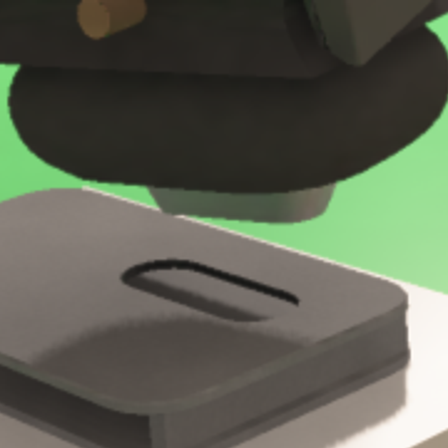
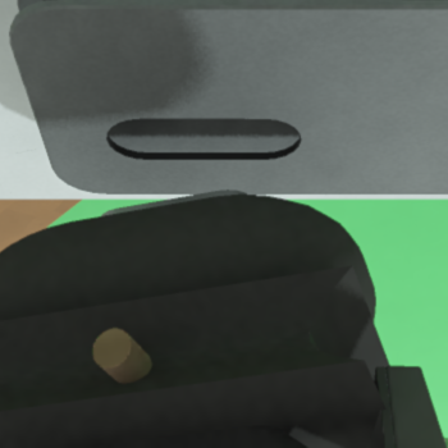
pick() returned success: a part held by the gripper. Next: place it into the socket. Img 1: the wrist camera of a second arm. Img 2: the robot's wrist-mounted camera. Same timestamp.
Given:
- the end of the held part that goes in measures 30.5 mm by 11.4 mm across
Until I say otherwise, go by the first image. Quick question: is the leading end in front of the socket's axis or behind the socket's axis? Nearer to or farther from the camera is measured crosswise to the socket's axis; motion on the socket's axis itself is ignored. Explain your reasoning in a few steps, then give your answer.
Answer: The first image: leading end at [241, 208], socket at [207, 289]
The second image: leading end at [176, 213], socket at [204, 140]
Let g be the gap along the axis, d the offset away from the first image's camera, and s the offset to the right in the first image
s ≈ 5.6 mm
In the first image it looks 10.3 mm out along the axis: 0.94 g + 0.35 d = 10.3
In the second image it looks -3.9 mm across the axis (right is positive): 0.8 d - 0.6 s = -3.9
Solving: g = 11.2 mm, d = -0.7 mm
So: In front
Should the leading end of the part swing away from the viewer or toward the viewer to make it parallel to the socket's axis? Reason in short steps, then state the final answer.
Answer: If it were straight, the part would be seen about 72° from end-on
It's seen about 74° from end-on
Its tail end leans 74 - 72 = 2° away from the viewer, so its leading end points toward the viewer
So: Away
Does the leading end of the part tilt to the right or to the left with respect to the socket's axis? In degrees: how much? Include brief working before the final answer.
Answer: Leading end at [241, 208]
20 mm back along its center line: [223, 58]
If it were straight, that would be at [230, 59]
The difference has a component of 6.1 px to the left
At about 7.64 px/mm, that's 6.1 / 7.64 = 0.8 mm
Its tail end leans asin(0.8 / 20) = 2° that way, so its leading end points to the right
So: 2° right
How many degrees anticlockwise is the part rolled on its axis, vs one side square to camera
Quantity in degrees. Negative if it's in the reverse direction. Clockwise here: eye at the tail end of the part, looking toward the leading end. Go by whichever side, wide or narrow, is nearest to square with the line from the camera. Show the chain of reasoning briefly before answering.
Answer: Across its leading end, its midline runs from [167, 202] to [320, 215]
Square to the camera, that would run from [149, 219] to [333, 197]
So it's rolled about 36° clockwise
So: -36
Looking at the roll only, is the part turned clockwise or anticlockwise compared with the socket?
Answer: Anticlockwise
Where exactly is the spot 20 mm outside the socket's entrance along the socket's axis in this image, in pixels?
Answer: [194, 147]
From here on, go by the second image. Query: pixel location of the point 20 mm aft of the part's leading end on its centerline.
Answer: [177, 335]
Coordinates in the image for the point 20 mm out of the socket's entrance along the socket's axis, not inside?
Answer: [199, 253]
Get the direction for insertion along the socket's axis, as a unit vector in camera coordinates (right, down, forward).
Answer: [0.00, -0.80, 0.59]
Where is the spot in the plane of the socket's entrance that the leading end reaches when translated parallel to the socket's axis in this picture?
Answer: [180, 152]
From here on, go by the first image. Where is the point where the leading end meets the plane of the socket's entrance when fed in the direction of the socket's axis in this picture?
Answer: [248, 287]
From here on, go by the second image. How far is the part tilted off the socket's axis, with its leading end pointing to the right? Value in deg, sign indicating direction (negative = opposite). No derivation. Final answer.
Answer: -3
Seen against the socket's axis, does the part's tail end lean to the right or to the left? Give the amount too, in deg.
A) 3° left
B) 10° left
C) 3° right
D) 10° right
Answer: C
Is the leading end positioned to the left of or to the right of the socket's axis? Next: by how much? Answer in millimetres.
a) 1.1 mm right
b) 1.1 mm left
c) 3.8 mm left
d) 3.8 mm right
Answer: c
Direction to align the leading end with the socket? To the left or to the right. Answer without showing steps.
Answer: Right
